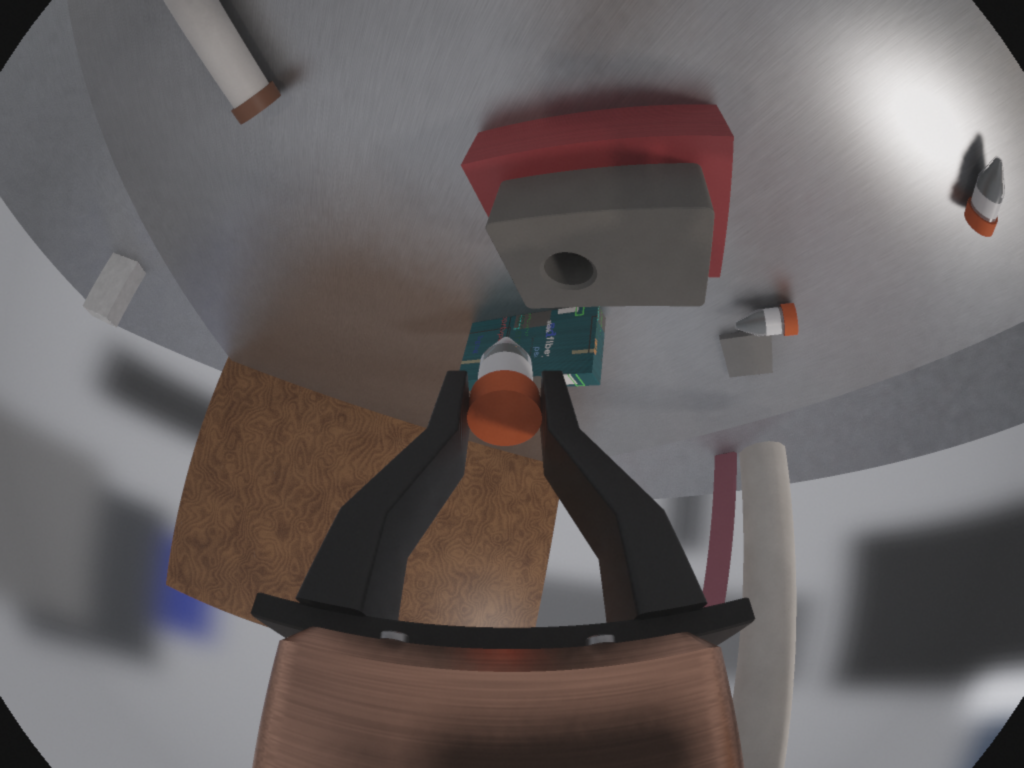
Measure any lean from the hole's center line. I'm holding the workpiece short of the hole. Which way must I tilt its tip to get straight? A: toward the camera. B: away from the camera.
A
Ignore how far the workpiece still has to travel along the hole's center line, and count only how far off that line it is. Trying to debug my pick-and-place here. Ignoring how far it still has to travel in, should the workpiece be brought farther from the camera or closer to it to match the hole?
Closer
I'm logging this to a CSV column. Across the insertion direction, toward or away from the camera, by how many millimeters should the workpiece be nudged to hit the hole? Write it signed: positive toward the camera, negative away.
10.0
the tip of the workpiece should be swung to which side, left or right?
right
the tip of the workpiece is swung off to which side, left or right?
left
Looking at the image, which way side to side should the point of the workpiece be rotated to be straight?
Right
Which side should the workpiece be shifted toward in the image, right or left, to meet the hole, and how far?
Right, 21.9 mm
